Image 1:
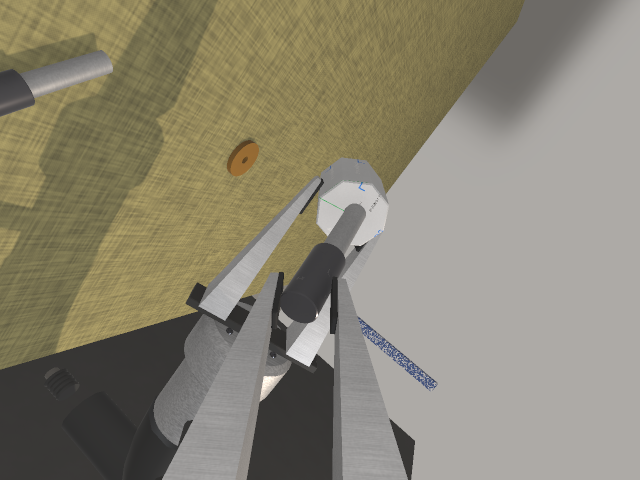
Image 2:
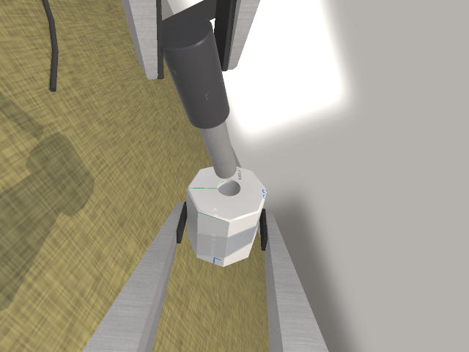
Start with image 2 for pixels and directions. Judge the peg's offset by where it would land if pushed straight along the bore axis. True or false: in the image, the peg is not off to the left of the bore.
False
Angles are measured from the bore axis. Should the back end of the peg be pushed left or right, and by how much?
Right, 12°
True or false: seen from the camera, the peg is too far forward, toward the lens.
False
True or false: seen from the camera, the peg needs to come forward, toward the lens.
True
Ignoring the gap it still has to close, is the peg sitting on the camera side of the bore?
No
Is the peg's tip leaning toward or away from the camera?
It's leaning away from the camera.
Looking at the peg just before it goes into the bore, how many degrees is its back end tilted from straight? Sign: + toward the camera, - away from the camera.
+17°
